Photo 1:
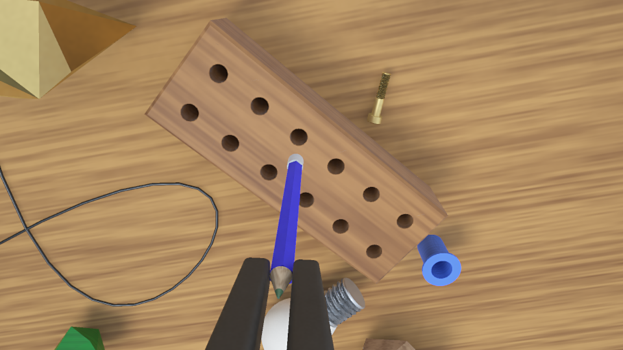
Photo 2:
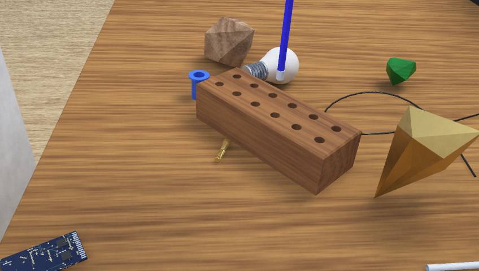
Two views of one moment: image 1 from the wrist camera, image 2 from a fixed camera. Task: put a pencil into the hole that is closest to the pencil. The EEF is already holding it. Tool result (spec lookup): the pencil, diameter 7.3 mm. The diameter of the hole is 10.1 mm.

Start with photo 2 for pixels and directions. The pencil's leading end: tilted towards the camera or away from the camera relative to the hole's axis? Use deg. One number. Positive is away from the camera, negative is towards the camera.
0

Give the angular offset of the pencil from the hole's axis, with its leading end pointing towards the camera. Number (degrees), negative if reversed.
0

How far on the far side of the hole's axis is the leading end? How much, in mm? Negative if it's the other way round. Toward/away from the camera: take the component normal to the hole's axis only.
-1

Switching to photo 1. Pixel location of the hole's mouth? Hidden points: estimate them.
(298, 137)

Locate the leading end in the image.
(295, 160)

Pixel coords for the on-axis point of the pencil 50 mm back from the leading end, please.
(290, 204)

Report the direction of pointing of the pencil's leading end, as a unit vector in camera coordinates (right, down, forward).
[0.01, -0.36, 0.93]

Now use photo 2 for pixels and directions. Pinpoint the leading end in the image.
(279, 79)

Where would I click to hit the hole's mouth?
(275, 115)

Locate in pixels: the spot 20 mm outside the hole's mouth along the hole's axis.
(277, 98)

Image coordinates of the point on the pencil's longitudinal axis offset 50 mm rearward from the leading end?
(285, 29)

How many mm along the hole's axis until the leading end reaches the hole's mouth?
41 mm

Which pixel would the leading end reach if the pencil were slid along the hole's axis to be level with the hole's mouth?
(275, 115)

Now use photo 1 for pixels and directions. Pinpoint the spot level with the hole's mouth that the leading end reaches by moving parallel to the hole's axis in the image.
(298, 136)
